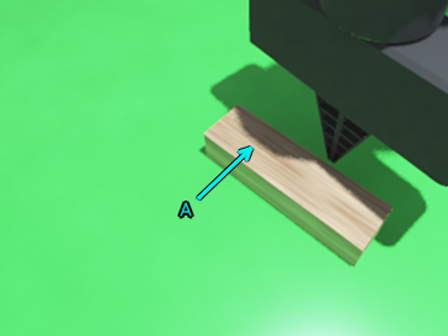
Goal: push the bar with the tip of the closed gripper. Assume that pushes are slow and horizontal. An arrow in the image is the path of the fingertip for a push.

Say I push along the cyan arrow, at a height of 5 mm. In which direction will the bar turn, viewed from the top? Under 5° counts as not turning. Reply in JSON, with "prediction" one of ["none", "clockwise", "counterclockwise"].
{"prediction": "clockwise"}
